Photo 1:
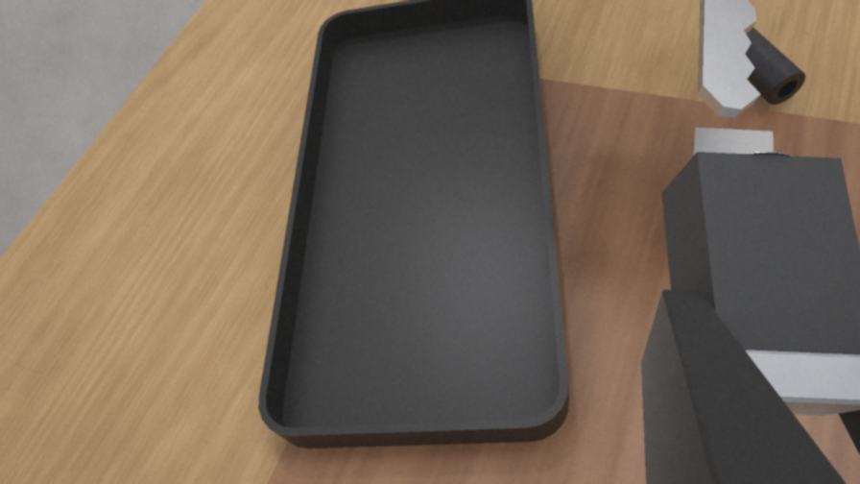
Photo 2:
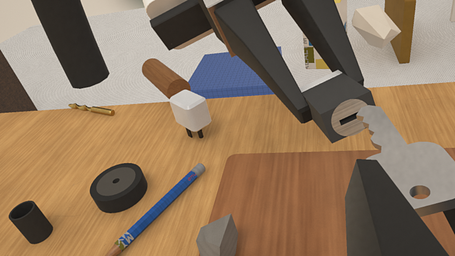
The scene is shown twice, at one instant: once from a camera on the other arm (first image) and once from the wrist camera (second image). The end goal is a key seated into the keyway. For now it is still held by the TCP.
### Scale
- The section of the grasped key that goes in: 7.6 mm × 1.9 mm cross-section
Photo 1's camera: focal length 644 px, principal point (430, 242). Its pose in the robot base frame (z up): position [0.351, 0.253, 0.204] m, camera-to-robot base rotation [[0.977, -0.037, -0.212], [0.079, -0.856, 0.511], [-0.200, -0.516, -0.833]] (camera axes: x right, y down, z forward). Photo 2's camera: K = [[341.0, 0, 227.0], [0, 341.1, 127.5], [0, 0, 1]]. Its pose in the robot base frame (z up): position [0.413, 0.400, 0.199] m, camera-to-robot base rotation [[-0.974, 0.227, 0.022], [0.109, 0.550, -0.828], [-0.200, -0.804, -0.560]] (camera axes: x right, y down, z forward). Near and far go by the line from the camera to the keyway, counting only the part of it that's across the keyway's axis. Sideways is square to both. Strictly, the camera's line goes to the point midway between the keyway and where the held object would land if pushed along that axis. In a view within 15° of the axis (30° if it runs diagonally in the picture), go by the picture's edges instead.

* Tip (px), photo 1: (729, 112)
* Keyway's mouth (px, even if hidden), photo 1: (745, 176)
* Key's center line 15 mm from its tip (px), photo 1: (729, 27)
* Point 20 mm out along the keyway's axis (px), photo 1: (727, 51)
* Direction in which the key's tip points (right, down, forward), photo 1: [-0.20, 0.88, -0.43]
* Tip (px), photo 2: (365, 108)
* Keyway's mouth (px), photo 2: (350, 118)
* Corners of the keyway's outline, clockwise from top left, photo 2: (339, 120), (360, 110), (362, 115), (341, 125)
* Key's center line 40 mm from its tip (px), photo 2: (422, 199)
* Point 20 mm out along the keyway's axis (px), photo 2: (379, 143)
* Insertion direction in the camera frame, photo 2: [-0.07, -0.39, 0.92]
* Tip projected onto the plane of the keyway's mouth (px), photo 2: (356, 101)
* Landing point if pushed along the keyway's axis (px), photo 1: (735, 159)
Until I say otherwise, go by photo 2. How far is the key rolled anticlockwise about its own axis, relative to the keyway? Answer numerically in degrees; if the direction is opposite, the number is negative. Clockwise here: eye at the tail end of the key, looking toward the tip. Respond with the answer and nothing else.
-1.3
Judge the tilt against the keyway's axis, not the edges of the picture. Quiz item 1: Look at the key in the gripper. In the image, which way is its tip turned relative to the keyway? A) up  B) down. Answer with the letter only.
A
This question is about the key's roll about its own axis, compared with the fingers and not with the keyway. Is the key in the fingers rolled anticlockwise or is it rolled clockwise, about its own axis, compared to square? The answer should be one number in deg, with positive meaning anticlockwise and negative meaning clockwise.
26.7
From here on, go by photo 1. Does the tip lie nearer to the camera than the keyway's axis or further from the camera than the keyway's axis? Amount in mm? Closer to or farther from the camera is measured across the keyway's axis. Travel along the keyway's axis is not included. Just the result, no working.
Nearer, 5.8 mm
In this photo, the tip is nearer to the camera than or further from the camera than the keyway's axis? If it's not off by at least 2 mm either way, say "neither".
Nearer
